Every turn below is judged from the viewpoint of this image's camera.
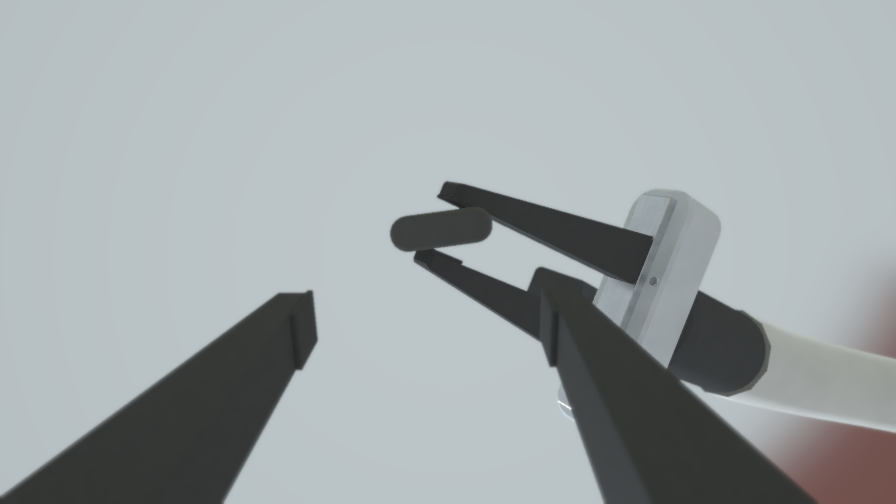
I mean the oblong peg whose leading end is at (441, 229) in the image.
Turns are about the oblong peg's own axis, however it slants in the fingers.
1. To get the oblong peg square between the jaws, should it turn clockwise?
yes
